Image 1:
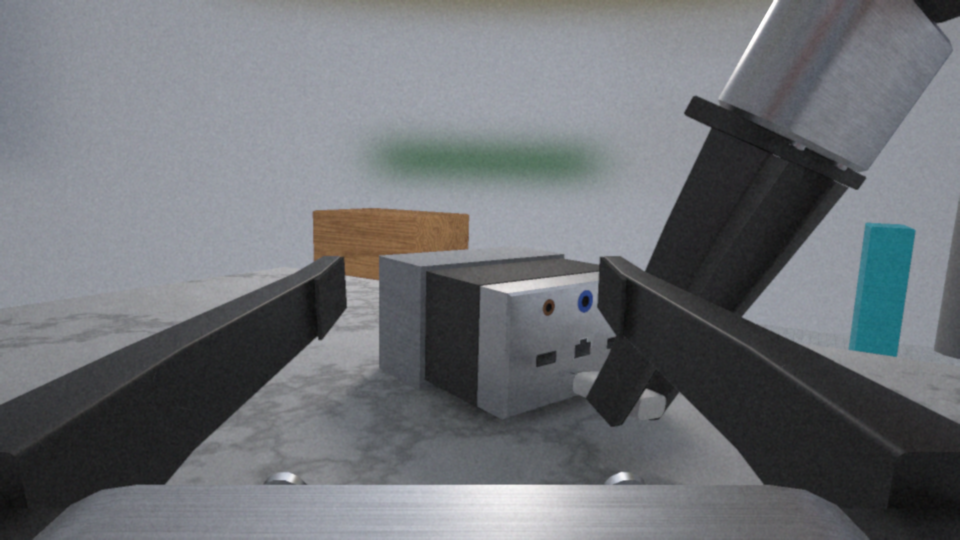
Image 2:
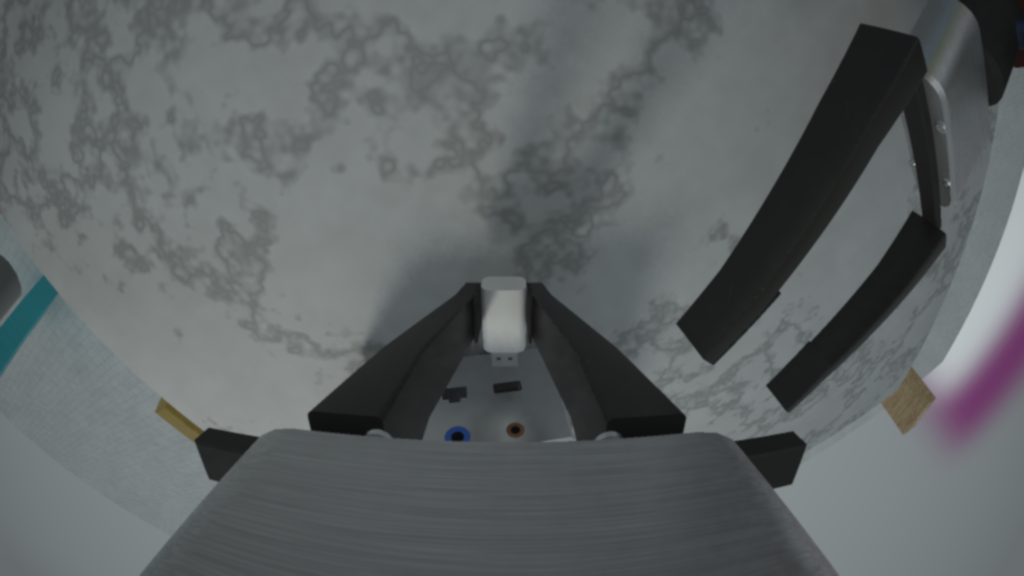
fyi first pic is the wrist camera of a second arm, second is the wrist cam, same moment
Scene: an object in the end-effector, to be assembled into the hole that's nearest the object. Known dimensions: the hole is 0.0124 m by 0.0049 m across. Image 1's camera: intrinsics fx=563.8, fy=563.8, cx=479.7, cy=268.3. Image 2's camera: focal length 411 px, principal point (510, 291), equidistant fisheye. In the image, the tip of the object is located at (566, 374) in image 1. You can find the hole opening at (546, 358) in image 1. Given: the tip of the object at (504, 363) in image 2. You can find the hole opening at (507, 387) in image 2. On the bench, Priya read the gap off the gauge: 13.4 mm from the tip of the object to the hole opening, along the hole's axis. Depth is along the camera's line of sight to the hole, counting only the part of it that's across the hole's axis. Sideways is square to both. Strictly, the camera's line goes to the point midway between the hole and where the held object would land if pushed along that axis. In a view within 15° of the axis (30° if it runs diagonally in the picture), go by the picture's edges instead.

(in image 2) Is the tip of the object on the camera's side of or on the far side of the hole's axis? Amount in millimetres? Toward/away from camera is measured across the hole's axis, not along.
3.8 mm to the far side
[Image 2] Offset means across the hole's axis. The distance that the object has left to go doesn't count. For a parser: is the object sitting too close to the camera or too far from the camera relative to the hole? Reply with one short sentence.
It is too far from the camera.
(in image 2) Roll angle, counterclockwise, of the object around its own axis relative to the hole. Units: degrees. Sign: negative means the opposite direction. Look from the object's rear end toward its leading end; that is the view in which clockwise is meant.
-8
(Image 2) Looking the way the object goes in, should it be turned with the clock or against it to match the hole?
Against it
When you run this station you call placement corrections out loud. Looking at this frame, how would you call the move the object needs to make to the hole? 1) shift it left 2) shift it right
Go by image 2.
2
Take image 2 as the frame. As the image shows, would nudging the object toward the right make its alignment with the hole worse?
No
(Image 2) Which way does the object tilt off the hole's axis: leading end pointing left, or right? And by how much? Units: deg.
1 deg left
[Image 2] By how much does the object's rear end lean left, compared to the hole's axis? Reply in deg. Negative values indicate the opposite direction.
-1
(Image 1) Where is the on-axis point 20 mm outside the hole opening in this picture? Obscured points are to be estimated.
(577, 370)
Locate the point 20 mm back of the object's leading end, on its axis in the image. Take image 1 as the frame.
(600, 387)
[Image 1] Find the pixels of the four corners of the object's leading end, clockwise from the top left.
(558, 370), (576, 369), (574, 378), (557, 379)
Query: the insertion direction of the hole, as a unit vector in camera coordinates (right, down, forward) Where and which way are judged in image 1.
[-0.62, -0.14, 0.77]
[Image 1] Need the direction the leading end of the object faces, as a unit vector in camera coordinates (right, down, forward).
[-0.61, -0.14, 0.78]
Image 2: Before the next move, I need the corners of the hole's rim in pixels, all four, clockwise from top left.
(494, 384), (519, 381), (520, 389), (495, 392)
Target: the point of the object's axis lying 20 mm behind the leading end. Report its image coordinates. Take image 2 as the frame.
(504, 332)
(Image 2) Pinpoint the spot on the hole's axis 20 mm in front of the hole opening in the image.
(506, 359)
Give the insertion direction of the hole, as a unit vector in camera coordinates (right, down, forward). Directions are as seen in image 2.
[0.02, 0.79, 0.62]
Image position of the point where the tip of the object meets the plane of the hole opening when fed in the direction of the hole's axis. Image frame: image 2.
(505, 381)
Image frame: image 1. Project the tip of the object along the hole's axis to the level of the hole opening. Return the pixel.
(546, 366)
